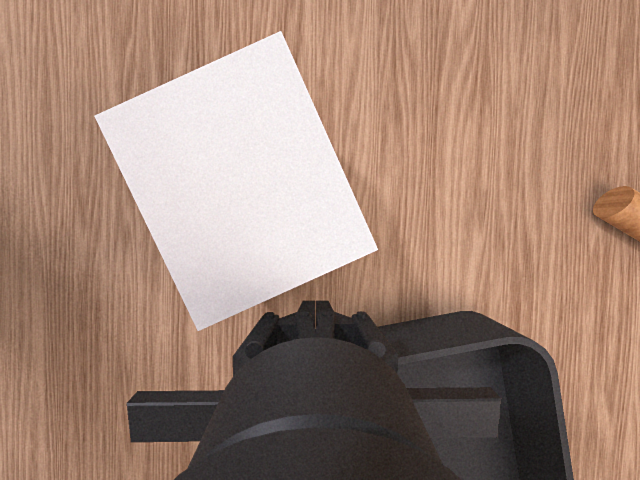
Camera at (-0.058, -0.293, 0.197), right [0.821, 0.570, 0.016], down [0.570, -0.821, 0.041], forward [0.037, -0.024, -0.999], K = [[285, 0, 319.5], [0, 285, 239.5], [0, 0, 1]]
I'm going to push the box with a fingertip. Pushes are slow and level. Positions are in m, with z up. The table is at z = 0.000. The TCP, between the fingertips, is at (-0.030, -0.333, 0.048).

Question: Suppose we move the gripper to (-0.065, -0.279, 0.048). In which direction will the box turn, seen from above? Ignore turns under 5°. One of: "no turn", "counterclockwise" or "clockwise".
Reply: counterclockwise

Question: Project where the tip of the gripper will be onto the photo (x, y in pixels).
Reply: (319, 199)

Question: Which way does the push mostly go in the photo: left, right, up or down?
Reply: up

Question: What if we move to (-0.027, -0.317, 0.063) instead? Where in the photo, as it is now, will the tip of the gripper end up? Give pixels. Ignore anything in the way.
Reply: (339, 306)

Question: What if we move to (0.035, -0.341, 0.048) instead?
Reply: (405, 400)

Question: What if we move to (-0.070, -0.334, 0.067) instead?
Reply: (242, 285)

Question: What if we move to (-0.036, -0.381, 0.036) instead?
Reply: (260, 375)
